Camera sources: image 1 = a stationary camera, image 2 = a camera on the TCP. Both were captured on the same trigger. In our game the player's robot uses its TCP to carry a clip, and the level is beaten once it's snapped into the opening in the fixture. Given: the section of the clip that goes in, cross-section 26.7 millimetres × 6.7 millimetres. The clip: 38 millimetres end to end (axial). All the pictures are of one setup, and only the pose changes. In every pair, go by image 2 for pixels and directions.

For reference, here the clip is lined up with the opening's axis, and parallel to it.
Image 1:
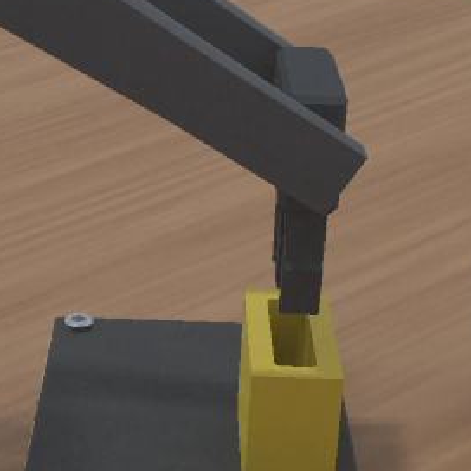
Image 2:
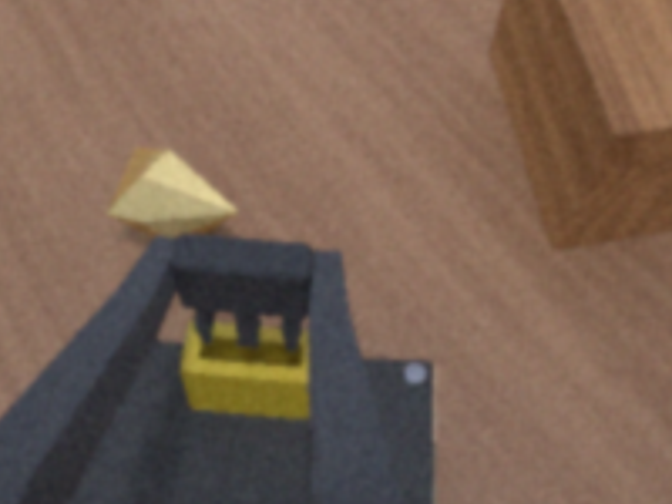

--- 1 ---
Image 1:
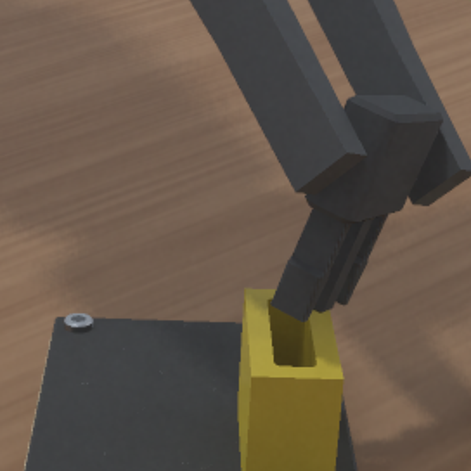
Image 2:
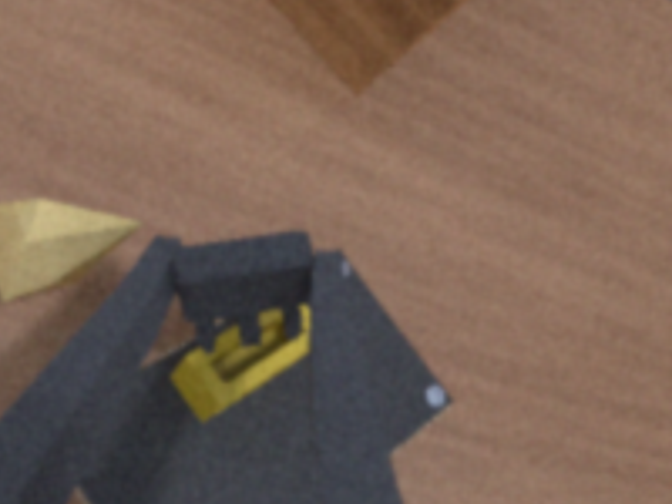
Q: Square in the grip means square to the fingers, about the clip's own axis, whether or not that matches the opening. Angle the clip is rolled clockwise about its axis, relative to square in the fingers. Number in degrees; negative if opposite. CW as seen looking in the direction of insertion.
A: -15.8
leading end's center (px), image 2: (249, 336)
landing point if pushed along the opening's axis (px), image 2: (245, 340)

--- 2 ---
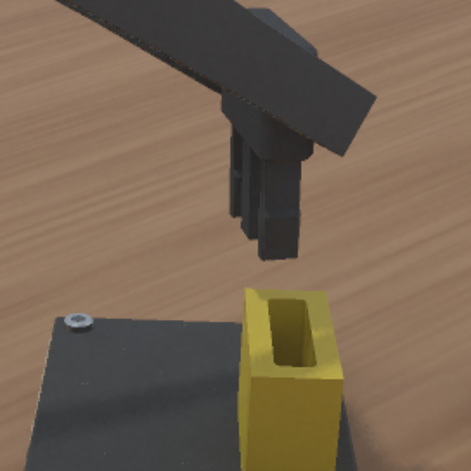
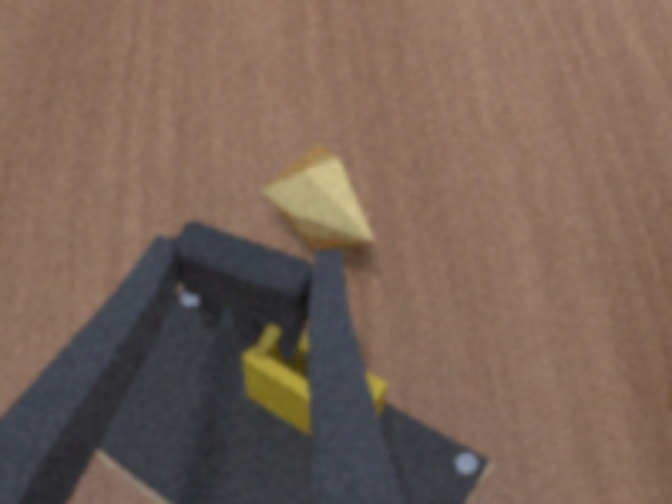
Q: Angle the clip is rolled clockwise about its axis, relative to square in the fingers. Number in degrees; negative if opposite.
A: 17.8
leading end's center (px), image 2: (252, 334)
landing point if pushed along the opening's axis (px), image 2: (254, 354)

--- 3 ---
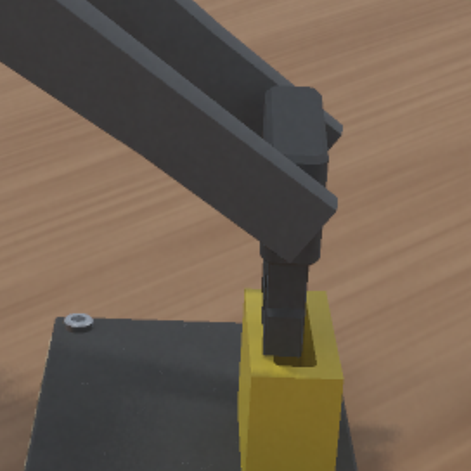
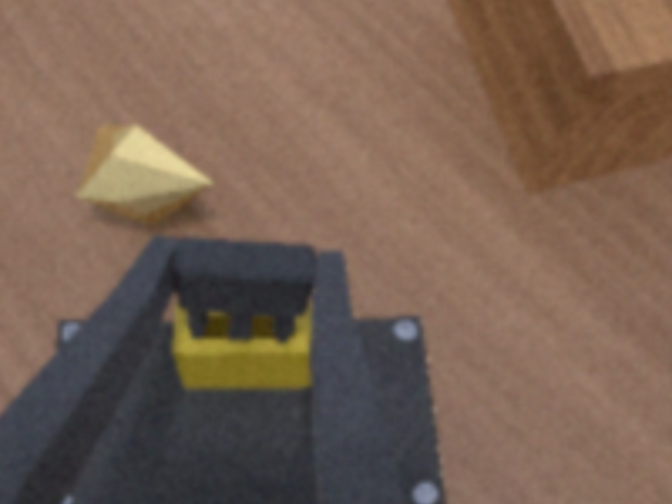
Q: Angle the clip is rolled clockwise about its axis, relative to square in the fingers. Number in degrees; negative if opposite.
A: -4.7
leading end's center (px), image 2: (239, 330)
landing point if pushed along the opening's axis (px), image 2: (240, 333)

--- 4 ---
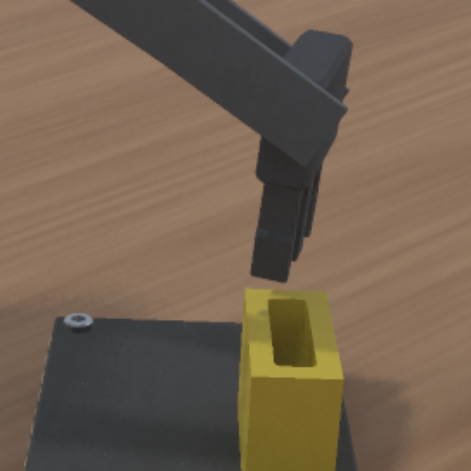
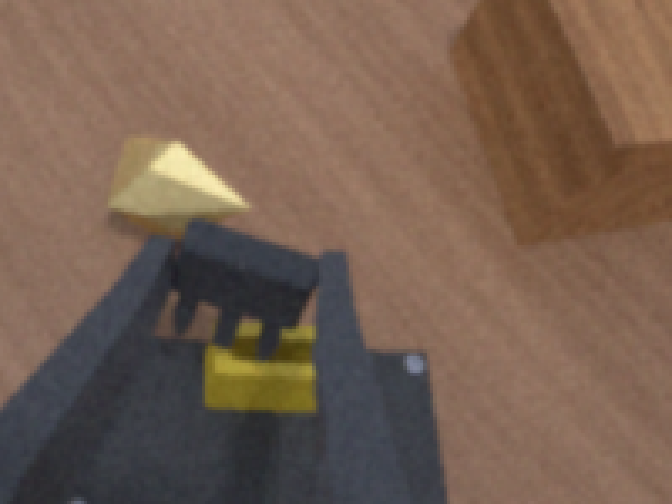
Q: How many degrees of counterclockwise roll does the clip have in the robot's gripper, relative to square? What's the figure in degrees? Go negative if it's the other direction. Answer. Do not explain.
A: -6.7
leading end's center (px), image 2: (222, 338)
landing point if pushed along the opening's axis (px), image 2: (218, 350)
